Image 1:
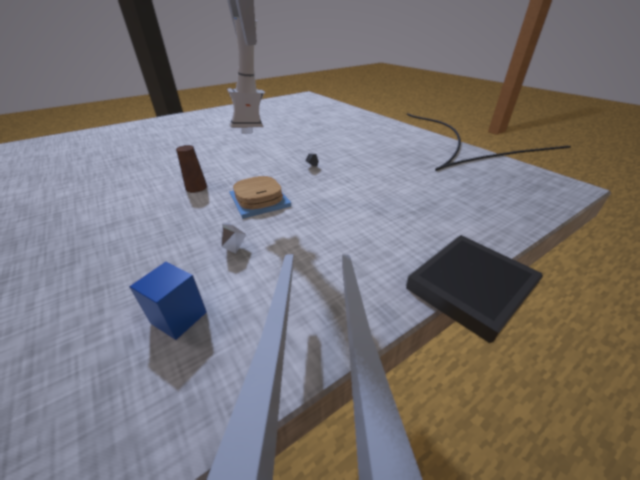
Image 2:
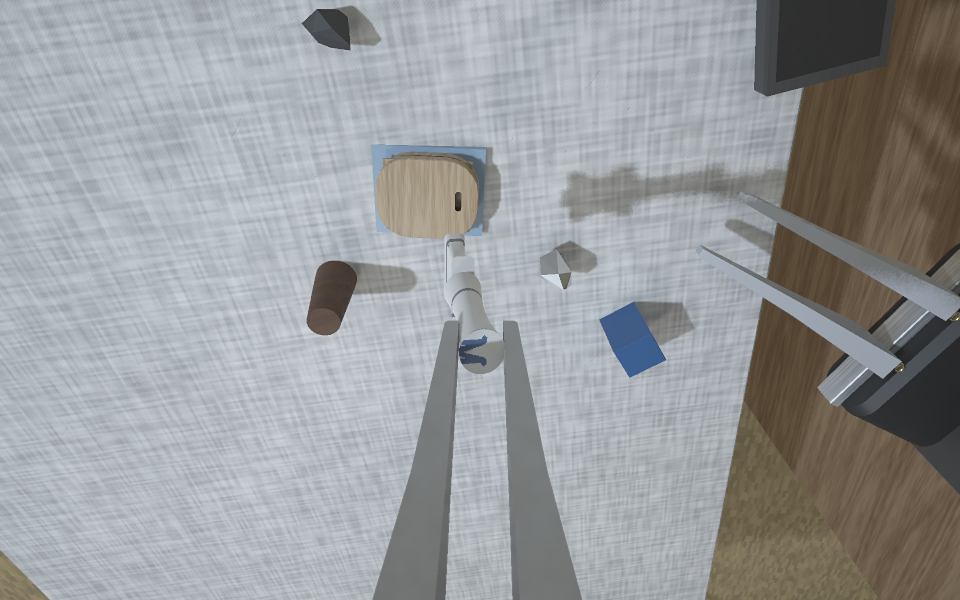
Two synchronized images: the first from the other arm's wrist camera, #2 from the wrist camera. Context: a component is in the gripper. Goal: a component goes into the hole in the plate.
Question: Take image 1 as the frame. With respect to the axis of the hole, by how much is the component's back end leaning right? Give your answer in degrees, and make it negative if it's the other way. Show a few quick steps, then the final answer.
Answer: Tip at x=246, y=133
50 mm back along its center line: x=246, y=59
If it were straight, that would be at x=233, y=58
The difference has a component of 12.4 px right
At about 1.5 px/mm, that's 12.4 / 1.5 = 8.3 mm
Its back end leans asin(8.3 / 50) = 10° that way, so its tip points left
So: 10
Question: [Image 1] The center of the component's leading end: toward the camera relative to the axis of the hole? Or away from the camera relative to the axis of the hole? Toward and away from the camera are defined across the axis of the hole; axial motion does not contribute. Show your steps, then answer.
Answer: Image 1: tip at x=246, y=133, hole at x=261, y=192
Image 2: tip at x=452, y=259, hole at x=458, y=201
Let g be the gap along the axis, d the offset away from image 1's camera, and s the offset to the right in image 1
s ≈ -3.5 mm
In image 1 it looks 46.1 mm out along the axis: 0.91 g + 0.4 d = 46.1
In image 2 it looks 0.3 mm across the axis (right is positive): -0.99 d + 0.13 s = 0.3
Solving: g = 51.0 mm, d = -0.8 mm
So: toward
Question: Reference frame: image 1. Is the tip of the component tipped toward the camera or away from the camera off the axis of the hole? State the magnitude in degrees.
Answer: 8° away
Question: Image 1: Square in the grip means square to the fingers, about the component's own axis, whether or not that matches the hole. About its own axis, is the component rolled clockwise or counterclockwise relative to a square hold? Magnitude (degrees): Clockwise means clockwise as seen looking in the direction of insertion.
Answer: 1° clockwise
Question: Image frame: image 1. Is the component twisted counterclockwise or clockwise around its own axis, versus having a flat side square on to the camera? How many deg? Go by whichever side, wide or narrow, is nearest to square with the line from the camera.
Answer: Can't tell exactly from this view: somewhere between 1° counterclockwise and 39° counterclockwise. I'd look again from closer, or from another side.
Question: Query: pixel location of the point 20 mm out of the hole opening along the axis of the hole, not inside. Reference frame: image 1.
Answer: x=257, y=170
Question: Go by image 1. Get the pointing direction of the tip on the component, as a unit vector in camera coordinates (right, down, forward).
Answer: [-0.14, 0.77, 0.62]
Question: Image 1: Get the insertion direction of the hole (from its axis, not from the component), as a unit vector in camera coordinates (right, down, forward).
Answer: [0.05, 0.83, 0.56]
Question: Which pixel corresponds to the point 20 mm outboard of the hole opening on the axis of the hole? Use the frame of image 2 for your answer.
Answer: x=456, y=219
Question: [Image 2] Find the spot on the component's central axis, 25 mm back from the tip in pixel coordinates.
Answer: x=460, y=284
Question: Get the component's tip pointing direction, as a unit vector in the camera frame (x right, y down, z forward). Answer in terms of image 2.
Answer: [-0.17, -0.41, 0.90]
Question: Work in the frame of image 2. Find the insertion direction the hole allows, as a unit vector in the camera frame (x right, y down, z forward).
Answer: [0.00, -0.53, 0.85]
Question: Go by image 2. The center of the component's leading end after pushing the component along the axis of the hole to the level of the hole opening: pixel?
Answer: x=458, y=208
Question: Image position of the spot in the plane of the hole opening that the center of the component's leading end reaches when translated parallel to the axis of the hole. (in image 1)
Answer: x=257, y=193
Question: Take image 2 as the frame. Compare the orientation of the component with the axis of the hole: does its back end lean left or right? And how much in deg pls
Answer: 9° right
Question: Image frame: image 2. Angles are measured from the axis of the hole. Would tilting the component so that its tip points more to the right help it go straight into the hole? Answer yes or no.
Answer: yes
